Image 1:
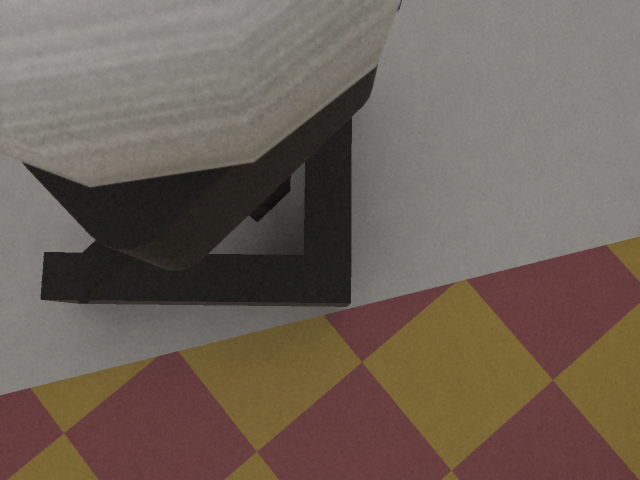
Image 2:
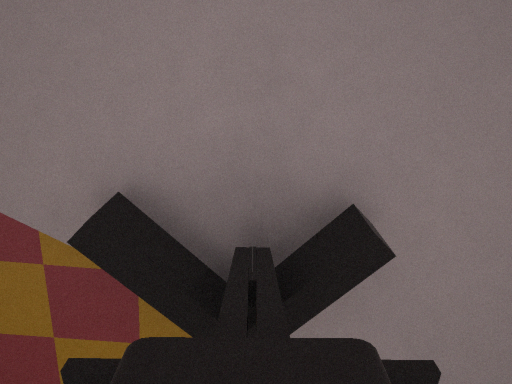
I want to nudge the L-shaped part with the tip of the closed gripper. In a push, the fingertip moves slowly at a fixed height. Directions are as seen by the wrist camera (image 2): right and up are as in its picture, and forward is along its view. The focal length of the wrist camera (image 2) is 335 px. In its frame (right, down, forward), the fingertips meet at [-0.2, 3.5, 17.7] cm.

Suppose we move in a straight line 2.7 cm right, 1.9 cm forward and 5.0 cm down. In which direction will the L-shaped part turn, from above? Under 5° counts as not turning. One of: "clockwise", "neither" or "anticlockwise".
clockwise

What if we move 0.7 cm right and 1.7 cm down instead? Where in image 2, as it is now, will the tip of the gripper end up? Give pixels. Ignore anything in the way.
[265, 291]

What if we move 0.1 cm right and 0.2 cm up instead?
[255, 254]

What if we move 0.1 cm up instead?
[253, 256]
